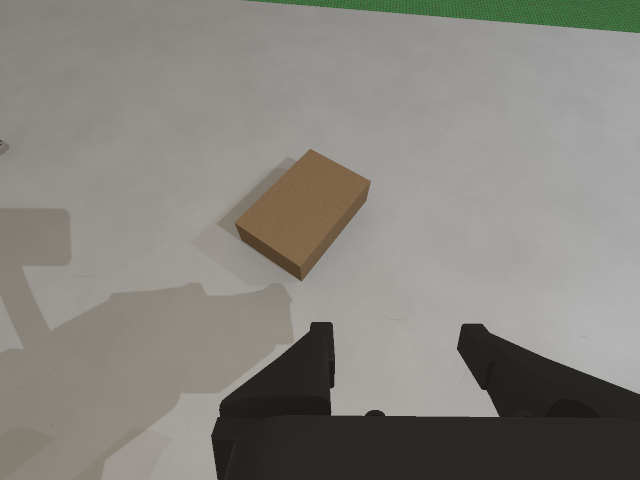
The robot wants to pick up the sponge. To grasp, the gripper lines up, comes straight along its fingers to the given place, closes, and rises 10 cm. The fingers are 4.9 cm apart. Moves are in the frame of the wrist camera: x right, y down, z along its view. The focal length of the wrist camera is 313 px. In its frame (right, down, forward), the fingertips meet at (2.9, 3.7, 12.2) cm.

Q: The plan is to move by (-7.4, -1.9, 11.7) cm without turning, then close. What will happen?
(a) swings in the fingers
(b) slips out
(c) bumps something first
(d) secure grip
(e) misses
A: c

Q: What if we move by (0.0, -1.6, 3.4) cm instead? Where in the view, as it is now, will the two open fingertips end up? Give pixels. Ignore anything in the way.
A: (329, 282) and (428, 283)

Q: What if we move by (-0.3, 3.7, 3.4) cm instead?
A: (323, 389) and (422, 390)

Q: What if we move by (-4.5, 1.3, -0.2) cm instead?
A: (214, 371) and (343, 372)
